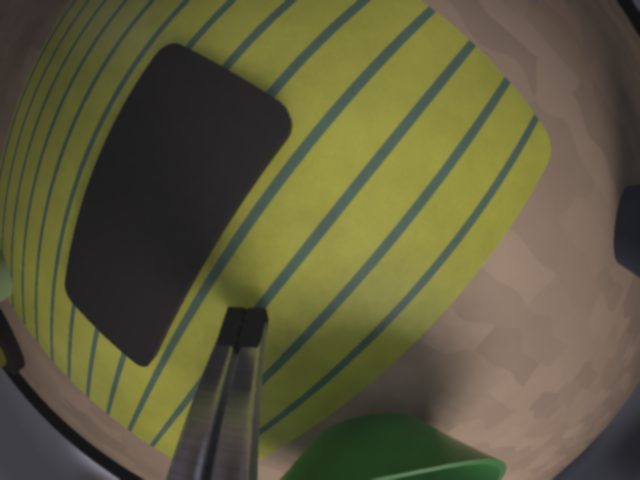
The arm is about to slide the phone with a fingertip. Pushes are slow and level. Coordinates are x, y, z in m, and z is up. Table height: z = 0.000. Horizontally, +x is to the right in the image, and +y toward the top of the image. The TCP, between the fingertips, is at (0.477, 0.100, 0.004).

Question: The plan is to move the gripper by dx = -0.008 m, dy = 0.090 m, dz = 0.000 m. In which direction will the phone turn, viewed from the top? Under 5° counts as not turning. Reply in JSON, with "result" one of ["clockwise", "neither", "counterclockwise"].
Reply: {"result": "counterclockwise"}

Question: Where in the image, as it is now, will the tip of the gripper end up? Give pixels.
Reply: (220, 71)

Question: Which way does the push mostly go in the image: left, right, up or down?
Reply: up
